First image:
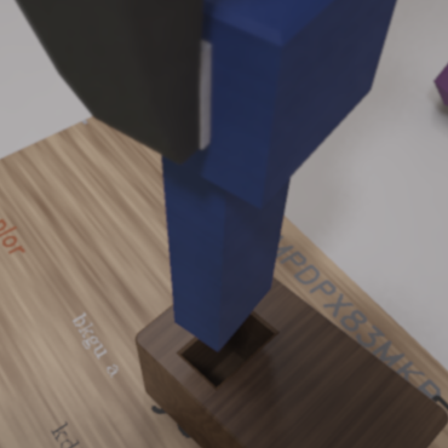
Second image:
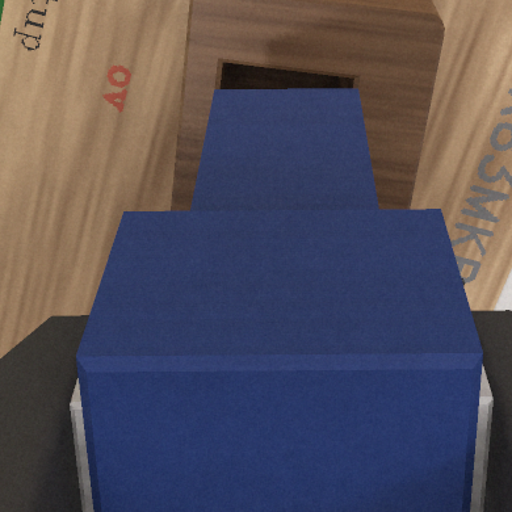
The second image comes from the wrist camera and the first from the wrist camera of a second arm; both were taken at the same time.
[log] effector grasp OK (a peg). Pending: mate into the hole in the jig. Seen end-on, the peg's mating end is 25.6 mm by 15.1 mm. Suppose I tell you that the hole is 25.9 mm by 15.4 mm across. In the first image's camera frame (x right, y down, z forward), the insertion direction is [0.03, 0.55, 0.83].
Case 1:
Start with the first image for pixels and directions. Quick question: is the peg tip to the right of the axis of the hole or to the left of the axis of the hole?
Left

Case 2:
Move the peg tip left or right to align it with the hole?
Right

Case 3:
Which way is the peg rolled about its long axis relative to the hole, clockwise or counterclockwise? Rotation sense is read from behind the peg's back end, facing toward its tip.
Counterclockwise

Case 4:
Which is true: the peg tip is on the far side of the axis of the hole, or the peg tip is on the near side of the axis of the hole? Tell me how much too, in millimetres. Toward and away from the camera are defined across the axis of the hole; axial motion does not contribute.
2.1 mm to the far side

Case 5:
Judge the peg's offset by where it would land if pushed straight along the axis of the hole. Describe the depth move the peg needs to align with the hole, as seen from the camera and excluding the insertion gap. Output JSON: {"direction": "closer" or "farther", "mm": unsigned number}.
{"direction": "closer", "mm": 2.1}
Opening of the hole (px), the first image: [228, 342]
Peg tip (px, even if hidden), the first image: [223, 306]
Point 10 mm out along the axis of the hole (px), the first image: [229, 326]
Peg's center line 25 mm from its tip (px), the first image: [226, 254]
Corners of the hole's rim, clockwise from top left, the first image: [180, 353], [238, 302], [275, 332], [216, 386]
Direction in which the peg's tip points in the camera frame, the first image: [0.03, 0.55, 0.84]
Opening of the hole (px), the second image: [283, 108]
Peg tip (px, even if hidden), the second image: [286, 127]
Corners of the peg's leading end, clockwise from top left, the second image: [218, 91], [354, 90], [353, 161], [221, 162]
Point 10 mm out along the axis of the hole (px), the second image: [283, 127]
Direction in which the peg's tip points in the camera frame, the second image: [-0.01, -0.43, 0.90]
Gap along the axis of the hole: 17.4 mm
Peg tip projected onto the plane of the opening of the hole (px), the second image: [286, 94]
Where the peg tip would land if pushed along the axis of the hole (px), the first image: [221, 336]

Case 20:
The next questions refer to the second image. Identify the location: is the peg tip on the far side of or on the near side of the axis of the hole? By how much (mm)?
2.9 mm to the near side
